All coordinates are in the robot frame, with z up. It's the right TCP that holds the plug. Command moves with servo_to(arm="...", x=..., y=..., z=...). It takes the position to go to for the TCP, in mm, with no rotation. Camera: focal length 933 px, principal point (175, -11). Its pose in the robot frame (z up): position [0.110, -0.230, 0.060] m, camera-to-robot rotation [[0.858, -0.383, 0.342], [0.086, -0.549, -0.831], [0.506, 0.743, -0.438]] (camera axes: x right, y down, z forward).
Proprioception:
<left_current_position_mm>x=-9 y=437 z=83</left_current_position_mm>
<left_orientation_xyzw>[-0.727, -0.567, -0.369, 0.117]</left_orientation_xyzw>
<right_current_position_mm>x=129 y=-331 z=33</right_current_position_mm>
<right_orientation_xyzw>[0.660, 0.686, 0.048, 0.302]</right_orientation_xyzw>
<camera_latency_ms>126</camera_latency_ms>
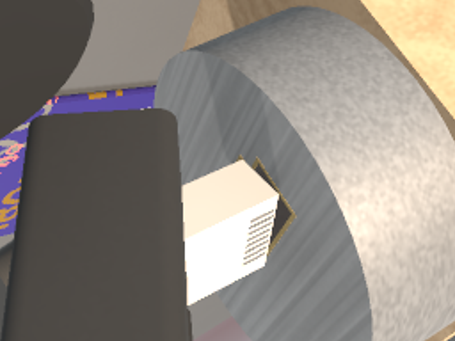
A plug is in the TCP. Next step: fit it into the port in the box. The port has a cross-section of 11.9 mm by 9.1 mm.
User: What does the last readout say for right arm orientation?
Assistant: [0.660, 0.686, 0.048, 0.302]
